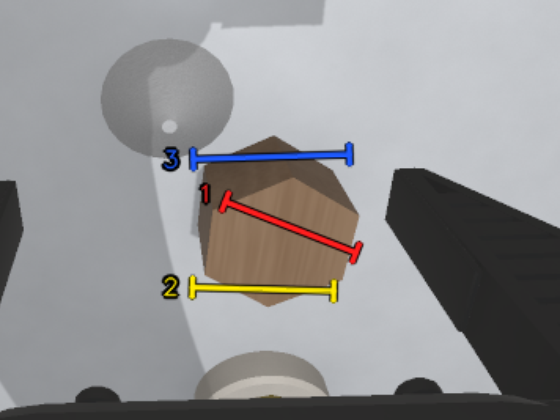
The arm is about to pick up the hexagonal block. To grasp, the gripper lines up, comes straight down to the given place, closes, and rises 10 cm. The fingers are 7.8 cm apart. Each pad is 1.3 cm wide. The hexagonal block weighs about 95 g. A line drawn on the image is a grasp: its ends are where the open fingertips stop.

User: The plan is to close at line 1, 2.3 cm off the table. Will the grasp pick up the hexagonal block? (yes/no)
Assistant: no
